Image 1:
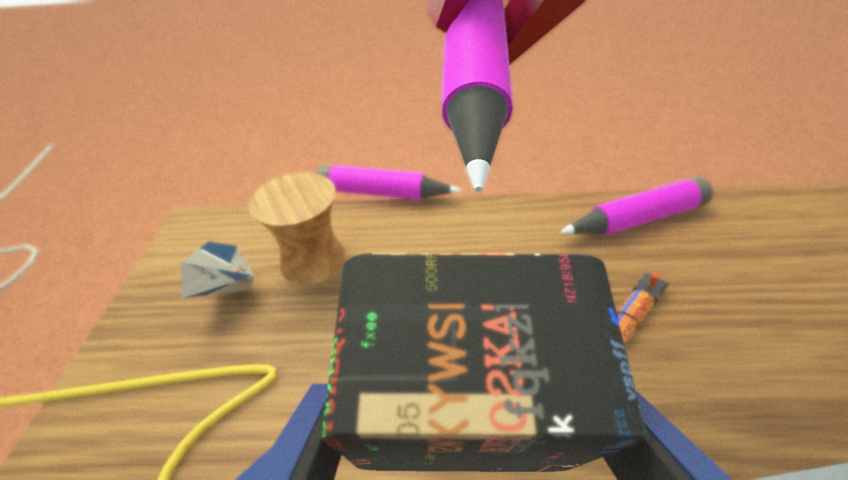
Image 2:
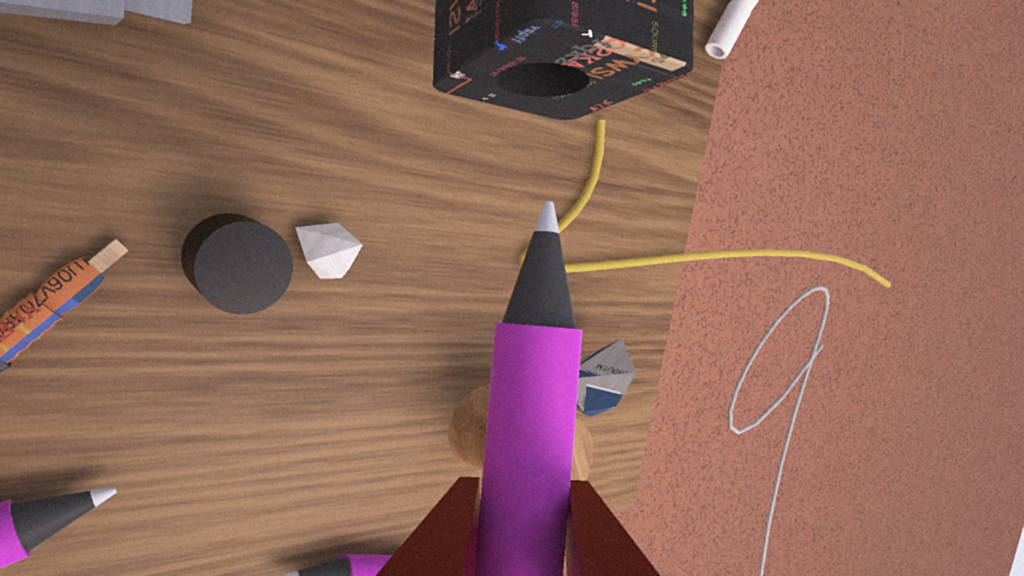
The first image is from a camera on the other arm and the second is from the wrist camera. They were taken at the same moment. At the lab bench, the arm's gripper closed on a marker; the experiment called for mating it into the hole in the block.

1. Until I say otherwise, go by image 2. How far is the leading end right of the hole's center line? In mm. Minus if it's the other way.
2

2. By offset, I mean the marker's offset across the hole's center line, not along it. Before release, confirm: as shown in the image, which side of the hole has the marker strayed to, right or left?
Right

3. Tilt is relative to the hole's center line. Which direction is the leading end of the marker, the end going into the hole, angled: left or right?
right

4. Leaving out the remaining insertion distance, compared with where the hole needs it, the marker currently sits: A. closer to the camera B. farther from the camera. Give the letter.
A

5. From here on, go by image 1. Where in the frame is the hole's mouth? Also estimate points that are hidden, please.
(475, 316)

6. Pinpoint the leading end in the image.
(478, 189)

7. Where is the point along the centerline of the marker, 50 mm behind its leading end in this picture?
(475, 53)

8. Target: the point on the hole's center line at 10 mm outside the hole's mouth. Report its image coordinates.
(473, 271)

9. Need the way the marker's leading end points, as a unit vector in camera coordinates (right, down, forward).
[-0.06, 0.82, -0.57]

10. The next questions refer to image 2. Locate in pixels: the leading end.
(548, 202)

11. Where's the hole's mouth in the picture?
(542, 80)

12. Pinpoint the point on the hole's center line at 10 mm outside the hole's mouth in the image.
(541, 127)

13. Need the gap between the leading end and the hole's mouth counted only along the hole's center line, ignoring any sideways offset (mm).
27 mm

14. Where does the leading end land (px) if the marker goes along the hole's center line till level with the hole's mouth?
(551, 71)

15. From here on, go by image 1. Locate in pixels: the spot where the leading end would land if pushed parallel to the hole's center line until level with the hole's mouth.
(487, 304)

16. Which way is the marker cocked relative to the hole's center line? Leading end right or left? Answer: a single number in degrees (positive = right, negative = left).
-2.5

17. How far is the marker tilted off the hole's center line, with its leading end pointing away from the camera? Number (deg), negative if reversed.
-2.2

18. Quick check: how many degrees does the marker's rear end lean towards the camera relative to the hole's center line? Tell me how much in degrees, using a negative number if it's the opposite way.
-2.2
